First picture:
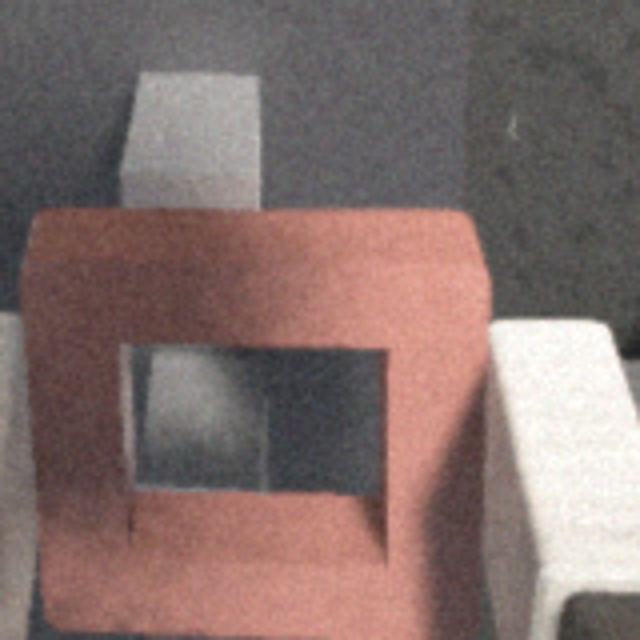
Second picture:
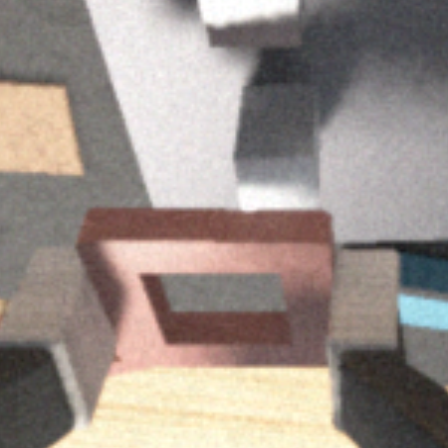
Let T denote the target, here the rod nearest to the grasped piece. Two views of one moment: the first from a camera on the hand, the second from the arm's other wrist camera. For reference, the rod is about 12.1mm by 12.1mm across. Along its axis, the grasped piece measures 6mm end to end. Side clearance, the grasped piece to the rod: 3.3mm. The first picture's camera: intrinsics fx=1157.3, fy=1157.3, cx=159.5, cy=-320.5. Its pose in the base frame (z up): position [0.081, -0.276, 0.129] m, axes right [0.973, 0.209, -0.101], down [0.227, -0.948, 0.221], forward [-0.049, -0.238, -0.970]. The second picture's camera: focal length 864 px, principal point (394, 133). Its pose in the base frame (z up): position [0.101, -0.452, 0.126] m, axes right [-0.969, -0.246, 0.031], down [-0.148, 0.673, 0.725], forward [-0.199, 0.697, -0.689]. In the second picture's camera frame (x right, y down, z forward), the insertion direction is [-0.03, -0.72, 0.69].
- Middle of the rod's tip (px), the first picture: (189, 232)
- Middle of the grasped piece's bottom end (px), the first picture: (254, 391)
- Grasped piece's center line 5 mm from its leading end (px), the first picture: (255, 448)
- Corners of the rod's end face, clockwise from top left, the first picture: (120, 171), (255, 176), (257, 292), (126, 287)
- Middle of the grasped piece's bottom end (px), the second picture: (225, 276)
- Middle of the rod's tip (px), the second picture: (276, 183)
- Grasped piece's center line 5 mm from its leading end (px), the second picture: (220, 306)
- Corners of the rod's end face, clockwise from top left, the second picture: (232, 158), (313, 157), (318, 206), (242, 208)
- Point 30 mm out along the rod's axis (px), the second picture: (262, 355)
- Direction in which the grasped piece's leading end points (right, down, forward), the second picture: [0.01, -0.73, 0.69]
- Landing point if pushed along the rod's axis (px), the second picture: (236, 184)
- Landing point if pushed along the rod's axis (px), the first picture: (258, 235)
